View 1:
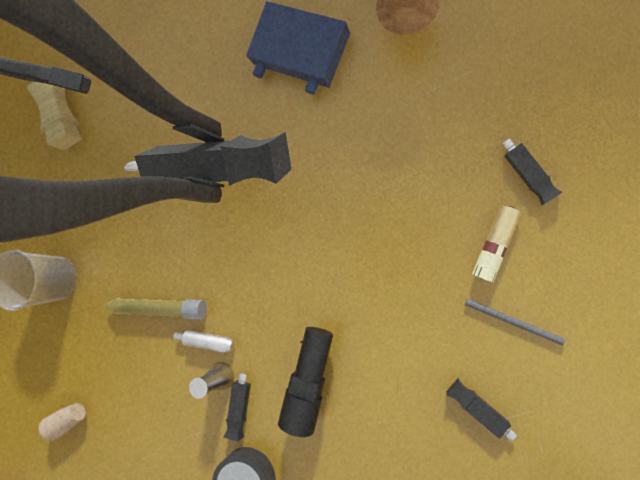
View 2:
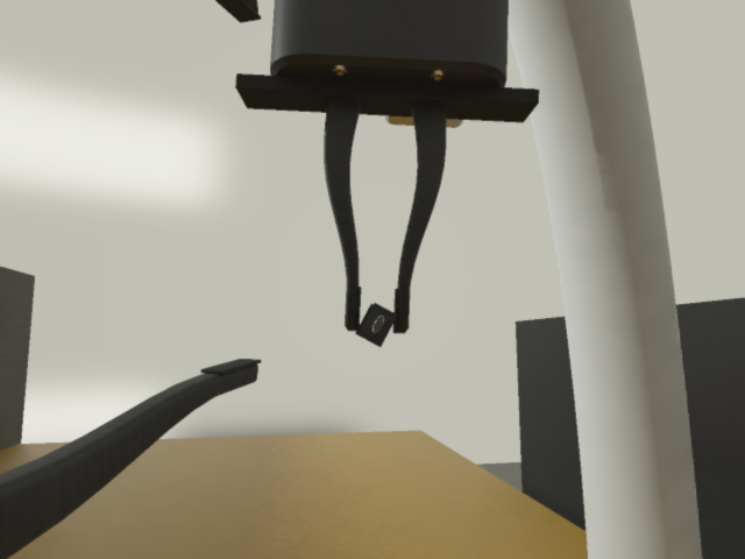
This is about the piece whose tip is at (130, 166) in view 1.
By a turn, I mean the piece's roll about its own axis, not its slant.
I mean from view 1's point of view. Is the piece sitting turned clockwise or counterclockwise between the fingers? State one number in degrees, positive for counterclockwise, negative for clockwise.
+25

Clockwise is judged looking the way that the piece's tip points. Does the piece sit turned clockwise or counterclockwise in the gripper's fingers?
counterclockwise

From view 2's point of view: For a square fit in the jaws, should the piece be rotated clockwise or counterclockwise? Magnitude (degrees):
25 deg counterclockwise
